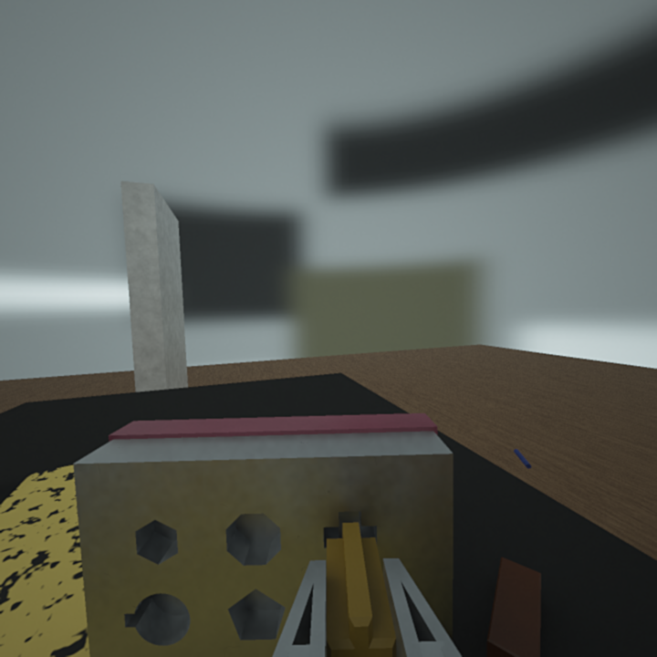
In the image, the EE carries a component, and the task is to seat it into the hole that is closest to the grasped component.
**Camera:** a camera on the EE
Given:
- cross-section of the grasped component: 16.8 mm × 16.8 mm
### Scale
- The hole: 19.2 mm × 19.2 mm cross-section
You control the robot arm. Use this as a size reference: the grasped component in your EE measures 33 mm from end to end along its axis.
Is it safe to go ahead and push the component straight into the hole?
Yes. It's lined up and straight, so guide it straight in.
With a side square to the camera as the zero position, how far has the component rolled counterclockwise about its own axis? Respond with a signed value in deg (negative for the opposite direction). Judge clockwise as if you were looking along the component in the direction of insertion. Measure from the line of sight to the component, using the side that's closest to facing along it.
-4.2
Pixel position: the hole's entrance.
[350, 537]
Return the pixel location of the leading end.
[350, 543]
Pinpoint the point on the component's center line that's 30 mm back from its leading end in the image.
[360, 639]
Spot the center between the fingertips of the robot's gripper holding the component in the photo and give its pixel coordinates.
[355, 582]
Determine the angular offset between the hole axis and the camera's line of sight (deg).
39.5°
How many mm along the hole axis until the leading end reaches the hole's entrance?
2.8 mm
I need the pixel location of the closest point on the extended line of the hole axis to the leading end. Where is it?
[350, 543]
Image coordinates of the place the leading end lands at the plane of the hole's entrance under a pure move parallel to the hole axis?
[350, 537]
